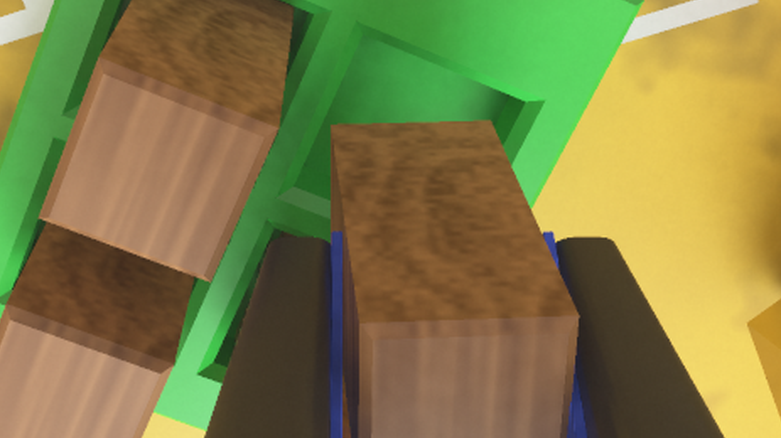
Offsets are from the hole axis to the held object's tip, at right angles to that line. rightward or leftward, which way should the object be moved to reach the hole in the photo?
rightward
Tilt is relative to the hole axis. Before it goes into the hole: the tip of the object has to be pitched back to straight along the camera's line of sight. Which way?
Away from the lens
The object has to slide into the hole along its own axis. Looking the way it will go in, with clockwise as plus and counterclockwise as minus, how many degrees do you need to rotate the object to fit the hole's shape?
+23°
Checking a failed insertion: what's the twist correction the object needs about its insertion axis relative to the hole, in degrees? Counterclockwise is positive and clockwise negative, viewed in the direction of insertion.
-23°
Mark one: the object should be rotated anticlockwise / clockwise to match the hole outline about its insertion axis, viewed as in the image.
clockwise
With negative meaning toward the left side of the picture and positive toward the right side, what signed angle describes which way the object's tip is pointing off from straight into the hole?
-4°
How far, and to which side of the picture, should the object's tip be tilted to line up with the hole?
4° to the right
